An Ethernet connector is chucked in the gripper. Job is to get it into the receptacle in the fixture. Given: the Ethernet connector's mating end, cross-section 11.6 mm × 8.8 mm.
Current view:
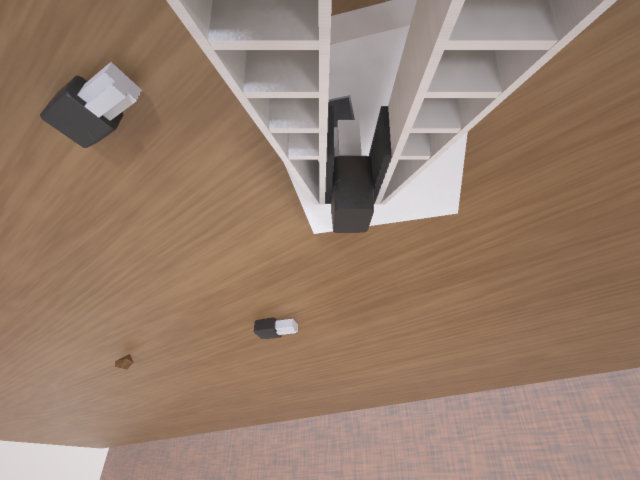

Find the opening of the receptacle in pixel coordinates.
(340, 115)

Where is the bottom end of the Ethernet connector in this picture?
(347, 131)

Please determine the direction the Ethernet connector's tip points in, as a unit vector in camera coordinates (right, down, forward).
[-0.02, -0.93, 0.36]

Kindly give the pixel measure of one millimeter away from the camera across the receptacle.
2.7

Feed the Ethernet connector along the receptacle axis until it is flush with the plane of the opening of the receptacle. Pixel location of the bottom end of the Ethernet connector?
(346, 126)

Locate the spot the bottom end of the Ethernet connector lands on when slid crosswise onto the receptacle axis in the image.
(341, 121)

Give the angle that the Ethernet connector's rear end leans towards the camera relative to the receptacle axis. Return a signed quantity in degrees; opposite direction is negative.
-14.3

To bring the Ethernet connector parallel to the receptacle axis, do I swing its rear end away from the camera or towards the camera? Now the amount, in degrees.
14.3° towards

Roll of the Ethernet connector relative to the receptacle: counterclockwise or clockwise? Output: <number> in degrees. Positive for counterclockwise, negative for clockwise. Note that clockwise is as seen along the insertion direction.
-13.4

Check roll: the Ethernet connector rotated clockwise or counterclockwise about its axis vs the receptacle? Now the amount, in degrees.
13.4° clockwise

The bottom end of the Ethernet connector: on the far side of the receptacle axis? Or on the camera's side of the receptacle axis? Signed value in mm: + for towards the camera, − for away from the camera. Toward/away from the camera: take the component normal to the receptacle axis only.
-4

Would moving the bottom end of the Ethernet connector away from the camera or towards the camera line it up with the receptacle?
Towards
